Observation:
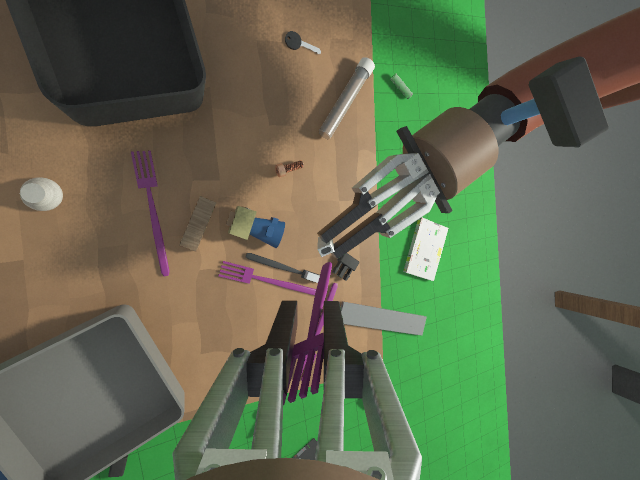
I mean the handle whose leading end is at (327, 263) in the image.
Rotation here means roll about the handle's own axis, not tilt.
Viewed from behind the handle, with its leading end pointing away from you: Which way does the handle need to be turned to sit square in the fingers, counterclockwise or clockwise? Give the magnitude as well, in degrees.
31° clockwise
